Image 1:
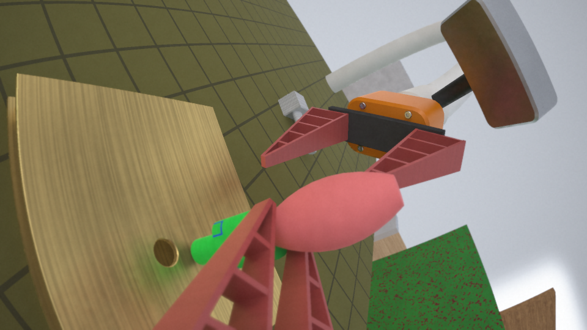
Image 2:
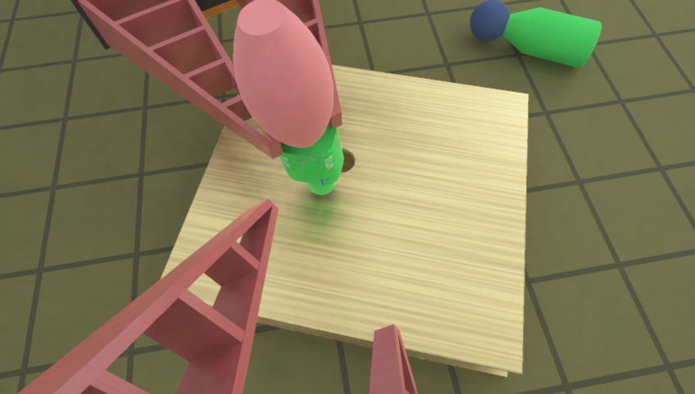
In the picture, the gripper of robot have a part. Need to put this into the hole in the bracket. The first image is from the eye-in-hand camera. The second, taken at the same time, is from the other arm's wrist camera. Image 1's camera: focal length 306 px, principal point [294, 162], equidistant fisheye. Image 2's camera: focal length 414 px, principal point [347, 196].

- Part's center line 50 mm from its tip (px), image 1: [312, 219]
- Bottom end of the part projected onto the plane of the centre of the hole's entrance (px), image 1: [194, 254]

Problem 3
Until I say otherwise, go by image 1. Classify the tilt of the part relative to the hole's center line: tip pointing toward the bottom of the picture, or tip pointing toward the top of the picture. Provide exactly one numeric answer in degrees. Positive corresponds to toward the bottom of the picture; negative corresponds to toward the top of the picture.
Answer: -4

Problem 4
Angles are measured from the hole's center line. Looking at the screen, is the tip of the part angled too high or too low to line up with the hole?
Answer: Too high
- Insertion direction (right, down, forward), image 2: [0.01, 0.45, 0.90]
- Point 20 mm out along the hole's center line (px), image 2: [339, 130]
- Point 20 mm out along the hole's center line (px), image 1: [199, 238]

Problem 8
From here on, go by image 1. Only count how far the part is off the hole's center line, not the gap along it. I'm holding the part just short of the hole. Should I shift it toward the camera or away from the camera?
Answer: I should shift it toward the camera.

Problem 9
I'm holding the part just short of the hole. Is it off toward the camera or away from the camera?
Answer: It's off away from the camera.
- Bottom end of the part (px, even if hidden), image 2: [322, 182]
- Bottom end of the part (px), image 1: [199, 252]

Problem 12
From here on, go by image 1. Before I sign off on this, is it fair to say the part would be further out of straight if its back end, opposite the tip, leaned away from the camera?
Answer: Yes

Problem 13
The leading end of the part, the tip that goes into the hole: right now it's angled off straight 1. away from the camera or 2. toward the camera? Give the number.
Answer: 2
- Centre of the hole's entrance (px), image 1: [166, 252]
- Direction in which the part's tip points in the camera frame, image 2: [0.10, 0.39, 0.91]
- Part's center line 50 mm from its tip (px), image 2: [293, 102]

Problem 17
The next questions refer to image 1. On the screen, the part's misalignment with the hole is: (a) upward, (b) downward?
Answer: (b) downward
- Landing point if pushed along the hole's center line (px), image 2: [322, 187]
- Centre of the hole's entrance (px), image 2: [341, 160]
